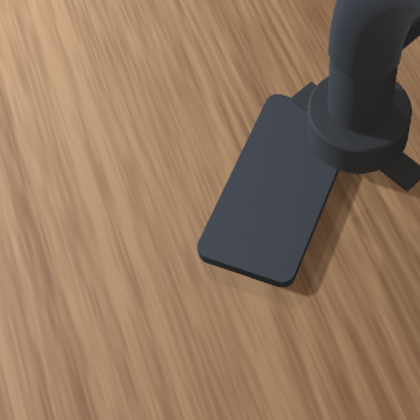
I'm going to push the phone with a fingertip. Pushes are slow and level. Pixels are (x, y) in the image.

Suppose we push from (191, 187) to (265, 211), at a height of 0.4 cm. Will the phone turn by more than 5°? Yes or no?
Yes
